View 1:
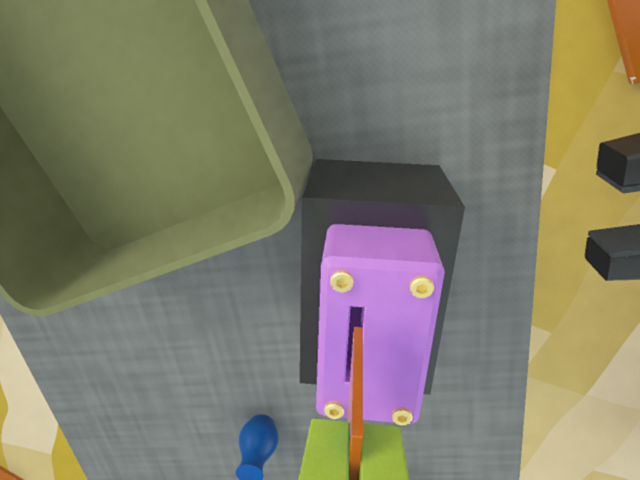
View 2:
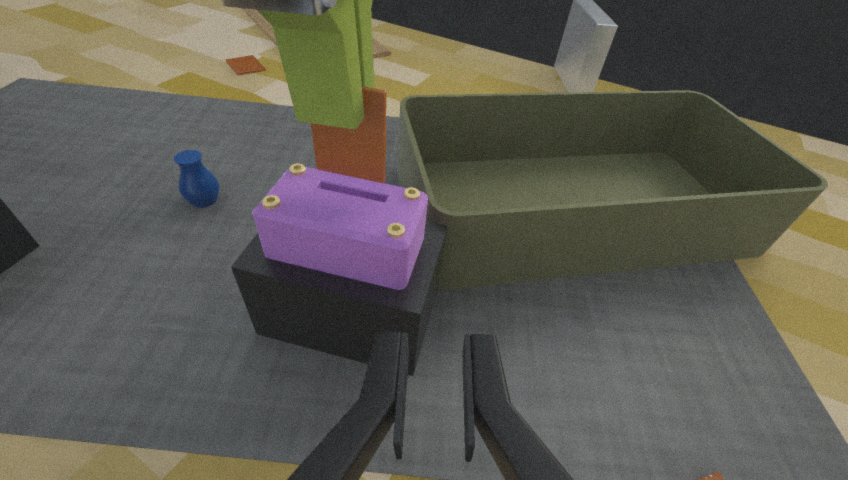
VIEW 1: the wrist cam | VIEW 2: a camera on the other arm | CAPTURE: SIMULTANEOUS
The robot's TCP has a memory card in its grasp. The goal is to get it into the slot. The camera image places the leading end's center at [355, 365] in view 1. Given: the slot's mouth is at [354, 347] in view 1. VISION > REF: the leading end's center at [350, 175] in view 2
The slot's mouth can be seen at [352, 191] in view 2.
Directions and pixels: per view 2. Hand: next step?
It's lined up and straight, so slide it straight in.
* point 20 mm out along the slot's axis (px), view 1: [352, 404]
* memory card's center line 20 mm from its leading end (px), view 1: [354, 429]
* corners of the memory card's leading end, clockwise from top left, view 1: [354, 326], [362, 327], [356, 400], [348, 400]
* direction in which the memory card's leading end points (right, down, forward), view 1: [0.09, -0.42, 0.90]
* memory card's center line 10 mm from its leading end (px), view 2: [349, 150]
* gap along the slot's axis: 7.1 mm
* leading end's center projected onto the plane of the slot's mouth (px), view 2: [351, 191]
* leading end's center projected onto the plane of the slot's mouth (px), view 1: [355, 347]
